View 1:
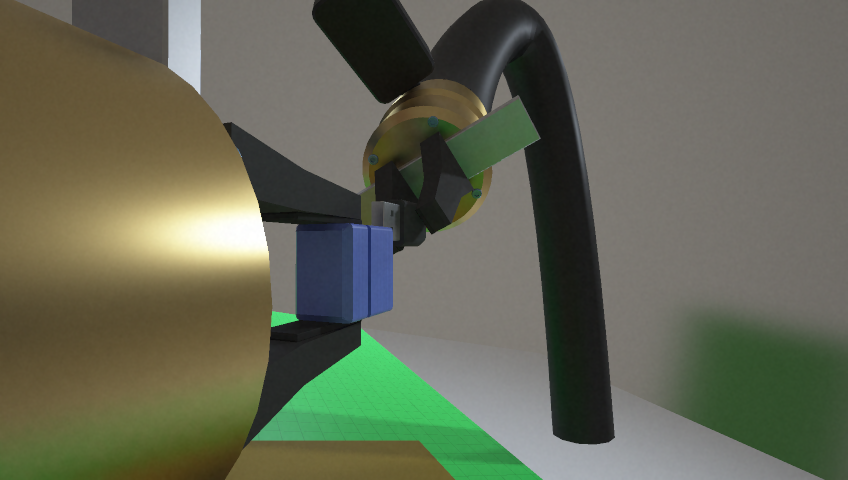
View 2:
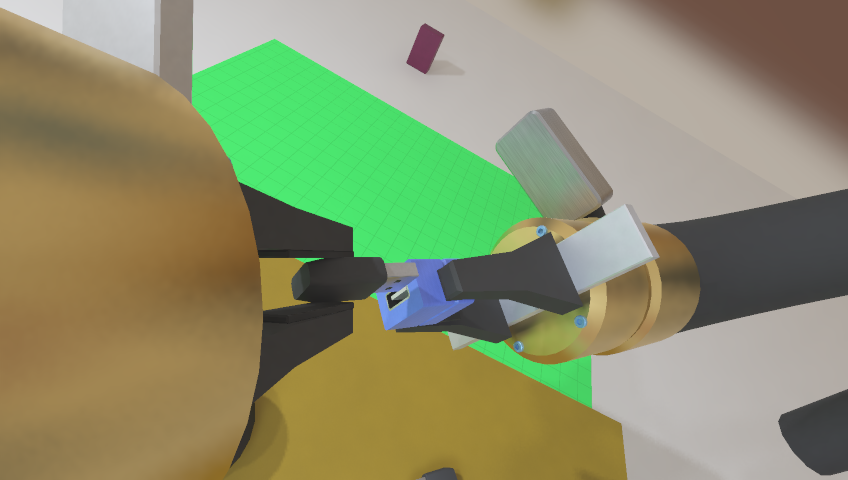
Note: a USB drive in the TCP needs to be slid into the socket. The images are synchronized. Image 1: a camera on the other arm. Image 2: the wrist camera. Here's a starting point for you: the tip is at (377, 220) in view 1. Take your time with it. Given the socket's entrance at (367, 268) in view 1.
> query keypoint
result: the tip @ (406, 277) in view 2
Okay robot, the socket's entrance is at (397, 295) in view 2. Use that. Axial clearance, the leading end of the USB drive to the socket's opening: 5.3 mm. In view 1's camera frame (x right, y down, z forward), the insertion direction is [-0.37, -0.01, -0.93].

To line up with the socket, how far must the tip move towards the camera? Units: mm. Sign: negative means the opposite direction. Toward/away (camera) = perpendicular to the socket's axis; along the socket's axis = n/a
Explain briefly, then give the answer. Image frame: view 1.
View 1: tip at (377, 220), socket at (367, 268)
View 2: tip at (406, 277), socket at (397, 295)
Let g be the gap along the axis, d the offset away from view 1's camera, and s the offset downward in view 1
s ≈ -14.6 mm
In view 1 it looks 4.3 mm out along the axis: 0.49 g - 0.87 d - 0.1 s = 4.3
In view 2 it looks -3.3 mm out along the axis: 0.82 g - 0.2 d + 0.53 s = -3.3
Solving: g = 5.4 mm, d = -0.3 mm
So: -0.3
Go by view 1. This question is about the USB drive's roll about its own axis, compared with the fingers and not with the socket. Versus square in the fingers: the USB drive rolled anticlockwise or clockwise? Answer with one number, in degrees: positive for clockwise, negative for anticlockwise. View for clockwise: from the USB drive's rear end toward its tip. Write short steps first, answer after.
Across its tip, its midline runs from (377, 240) to (377, 201)
Square in the fingers, that would run from (384, 238) to (369, 203)
So it's rolled about 26° anticlockwise
So: -26
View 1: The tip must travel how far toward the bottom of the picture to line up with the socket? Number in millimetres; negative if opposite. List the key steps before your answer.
Tip at (377, 220), socket at (367, 268)
Gap along the axis ≈ 5.3 mm
Pushed straight in, it lands at (369, 219)
Its miss has a component of 49.0 px toward the top of the picture
Scale that way ≈ 3.37 px/mm
Offset = 49.0 / 3.37 = 14.5 mm
So: 14.5
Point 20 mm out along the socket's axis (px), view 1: (396, 265)
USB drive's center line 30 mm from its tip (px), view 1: (414, 225)
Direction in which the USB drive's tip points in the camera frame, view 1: [-0.37, -0.01, -0.93]
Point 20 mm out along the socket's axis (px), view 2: (343, 299)
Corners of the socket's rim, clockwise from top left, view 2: (386, 295), (405, 281), (409, 295), (389, 309)
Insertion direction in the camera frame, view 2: [0.79, 0.02, 0.62]
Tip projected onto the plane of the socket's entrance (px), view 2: (420, 276)
